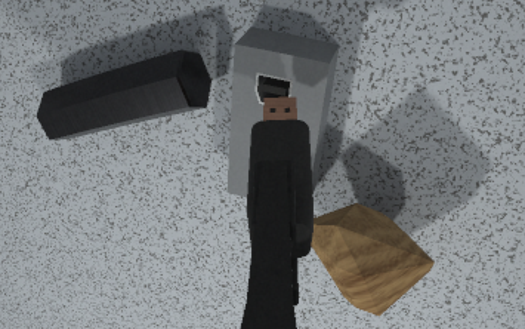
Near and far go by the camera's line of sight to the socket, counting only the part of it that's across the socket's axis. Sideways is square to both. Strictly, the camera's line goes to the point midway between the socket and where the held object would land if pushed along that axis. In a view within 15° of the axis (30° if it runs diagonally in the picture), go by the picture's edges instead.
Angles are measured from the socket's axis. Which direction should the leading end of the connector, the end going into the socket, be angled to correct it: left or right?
right

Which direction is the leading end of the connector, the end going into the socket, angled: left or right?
left

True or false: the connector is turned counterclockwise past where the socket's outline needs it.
True

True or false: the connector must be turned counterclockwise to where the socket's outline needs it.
False

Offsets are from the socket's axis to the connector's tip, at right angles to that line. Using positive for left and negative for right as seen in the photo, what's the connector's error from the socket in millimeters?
-4.1 mm

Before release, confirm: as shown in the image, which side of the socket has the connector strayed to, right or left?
Right
